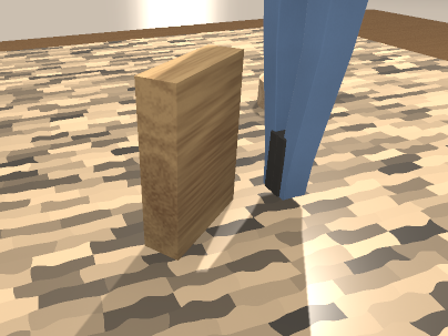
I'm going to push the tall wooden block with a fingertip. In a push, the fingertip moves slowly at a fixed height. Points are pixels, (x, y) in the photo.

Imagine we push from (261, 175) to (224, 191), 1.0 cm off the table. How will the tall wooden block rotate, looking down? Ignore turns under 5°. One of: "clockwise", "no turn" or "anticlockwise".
no turn
